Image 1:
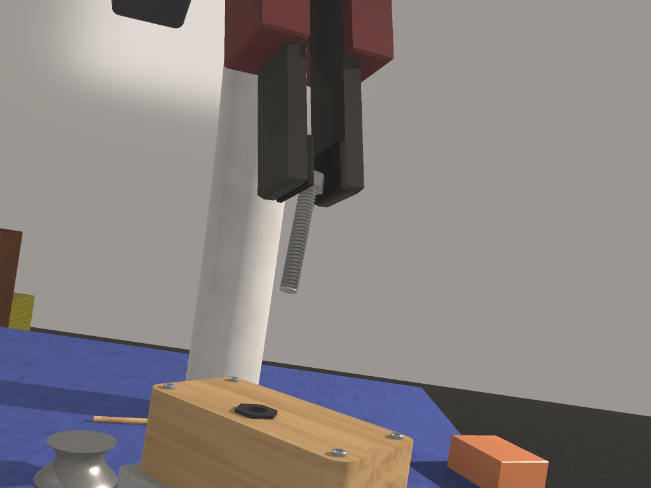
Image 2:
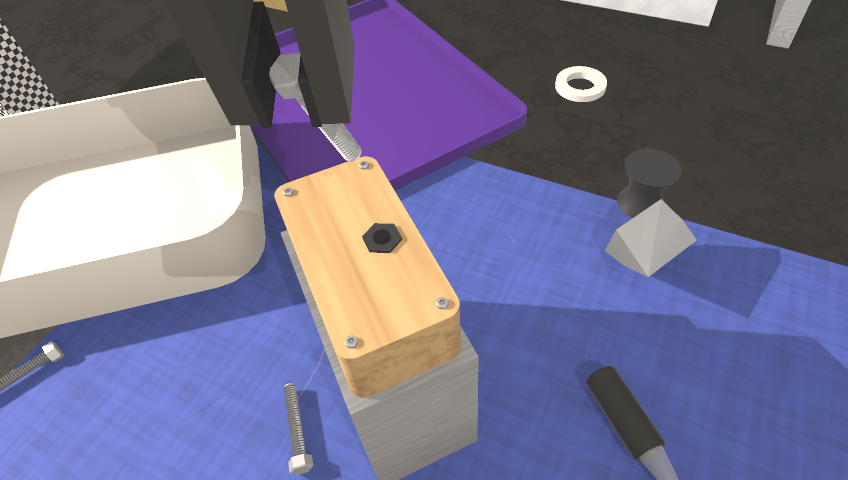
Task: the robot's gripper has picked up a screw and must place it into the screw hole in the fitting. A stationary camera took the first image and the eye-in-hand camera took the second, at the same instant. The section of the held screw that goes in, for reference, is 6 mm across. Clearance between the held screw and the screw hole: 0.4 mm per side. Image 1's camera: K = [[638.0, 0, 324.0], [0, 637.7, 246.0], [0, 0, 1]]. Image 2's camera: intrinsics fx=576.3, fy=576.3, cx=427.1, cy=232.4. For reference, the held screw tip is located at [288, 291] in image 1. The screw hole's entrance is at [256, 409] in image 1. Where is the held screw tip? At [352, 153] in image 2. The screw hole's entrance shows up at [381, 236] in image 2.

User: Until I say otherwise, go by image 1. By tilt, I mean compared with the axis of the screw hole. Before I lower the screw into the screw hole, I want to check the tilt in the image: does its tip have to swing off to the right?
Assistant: Yes

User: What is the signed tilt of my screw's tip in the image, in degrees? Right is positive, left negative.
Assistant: -3°

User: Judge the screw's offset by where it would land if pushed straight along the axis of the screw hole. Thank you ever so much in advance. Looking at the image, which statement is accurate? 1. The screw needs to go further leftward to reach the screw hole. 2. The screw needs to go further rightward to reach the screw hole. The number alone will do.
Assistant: 1

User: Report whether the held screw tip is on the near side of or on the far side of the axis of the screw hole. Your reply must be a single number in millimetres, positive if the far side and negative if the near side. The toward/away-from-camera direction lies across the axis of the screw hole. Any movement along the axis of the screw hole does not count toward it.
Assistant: 0.6

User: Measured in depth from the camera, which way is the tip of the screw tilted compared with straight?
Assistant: Toward the camera

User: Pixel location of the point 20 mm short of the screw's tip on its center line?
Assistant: [299, 233]

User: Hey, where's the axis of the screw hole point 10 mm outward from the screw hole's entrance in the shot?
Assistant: [261, 378]

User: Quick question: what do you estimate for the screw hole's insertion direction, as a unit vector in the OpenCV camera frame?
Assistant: [-0.15, 0.99, 0.00]

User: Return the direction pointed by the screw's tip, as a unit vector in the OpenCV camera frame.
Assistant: [-0.16, 0.92, -0.36]

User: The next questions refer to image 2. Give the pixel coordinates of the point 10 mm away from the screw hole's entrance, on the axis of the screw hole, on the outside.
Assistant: [378, 218]

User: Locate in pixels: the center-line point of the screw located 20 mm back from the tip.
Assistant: [325, 118]

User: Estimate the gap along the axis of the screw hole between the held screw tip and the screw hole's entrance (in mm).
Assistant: 38.5

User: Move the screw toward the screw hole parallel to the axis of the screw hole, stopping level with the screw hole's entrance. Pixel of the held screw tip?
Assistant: [370, 234]

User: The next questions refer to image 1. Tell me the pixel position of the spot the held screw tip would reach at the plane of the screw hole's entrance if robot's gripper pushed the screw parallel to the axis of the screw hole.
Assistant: [270, 410]

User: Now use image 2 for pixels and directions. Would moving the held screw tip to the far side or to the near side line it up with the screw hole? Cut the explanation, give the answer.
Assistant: Near side

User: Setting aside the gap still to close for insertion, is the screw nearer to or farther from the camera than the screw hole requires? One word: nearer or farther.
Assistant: farther
